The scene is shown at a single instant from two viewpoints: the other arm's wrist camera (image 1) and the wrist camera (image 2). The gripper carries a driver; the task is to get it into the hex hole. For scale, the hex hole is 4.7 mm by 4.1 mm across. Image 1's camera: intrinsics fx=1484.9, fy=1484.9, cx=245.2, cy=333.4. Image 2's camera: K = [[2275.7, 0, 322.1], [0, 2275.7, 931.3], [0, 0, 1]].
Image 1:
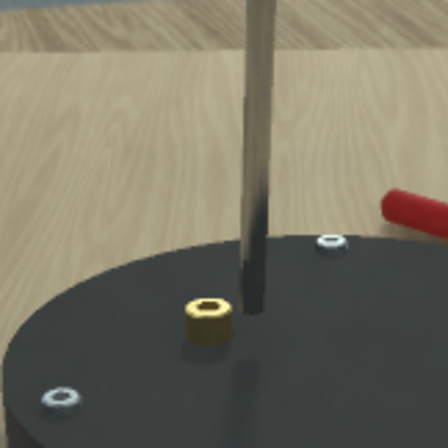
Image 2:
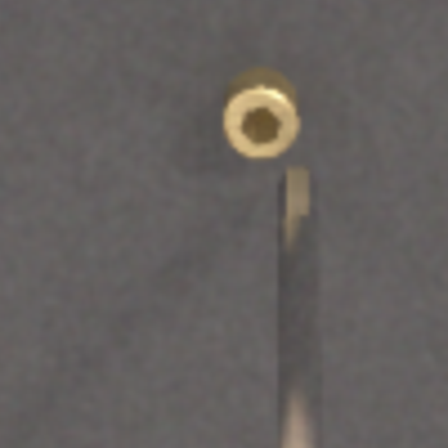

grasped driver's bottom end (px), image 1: [251, 310]
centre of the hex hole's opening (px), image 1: [208, 306]
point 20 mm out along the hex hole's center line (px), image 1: [205, 194]
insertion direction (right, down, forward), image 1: [0.02, 0.91, 0.42]
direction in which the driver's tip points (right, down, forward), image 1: [-0.03, 0.88, 0.47]
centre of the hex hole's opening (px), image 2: [260, 126]
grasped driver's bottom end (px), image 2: [297, 183]
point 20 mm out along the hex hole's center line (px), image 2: [259, 214]
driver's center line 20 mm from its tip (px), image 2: [298, 285]
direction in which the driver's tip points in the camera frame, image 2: [-0.01, -0.75, 0.66]
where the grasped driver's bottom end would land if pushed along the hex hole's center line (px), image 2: [297, 182]
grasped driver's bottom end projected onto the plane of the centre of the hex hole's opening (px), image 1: [251, 311]
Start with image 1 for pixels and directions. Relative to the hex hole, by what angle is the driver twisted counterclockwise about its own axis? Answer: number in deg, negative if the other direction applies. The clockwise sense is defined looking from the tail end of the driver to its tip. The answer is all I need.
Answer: -13.9
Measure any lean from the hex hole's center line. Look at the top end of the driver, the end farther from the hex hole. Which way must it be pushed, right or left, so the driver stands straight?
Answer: Left
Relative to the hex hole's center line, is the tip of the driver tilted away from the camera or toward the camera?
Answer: away
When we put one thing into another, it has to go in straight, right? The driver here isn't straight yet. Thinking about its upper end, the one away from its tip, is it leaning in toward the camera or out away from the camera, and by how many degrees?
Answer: In toward the camera, 3.1 degrees.
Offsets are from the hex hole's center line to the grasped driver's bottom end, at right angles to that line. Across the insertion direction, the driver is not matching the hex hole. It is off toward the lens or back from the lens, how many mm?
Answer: Toward the lens, 2.4 mm.
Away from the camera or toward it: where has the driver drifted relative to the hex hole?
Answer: Toward it
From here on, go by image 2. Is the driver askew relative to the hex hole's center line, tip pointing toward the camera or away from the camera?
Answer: toward
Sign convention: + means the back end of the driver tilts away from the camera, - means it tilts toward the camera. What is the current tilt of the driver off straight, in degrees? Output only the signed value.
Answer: +4.0
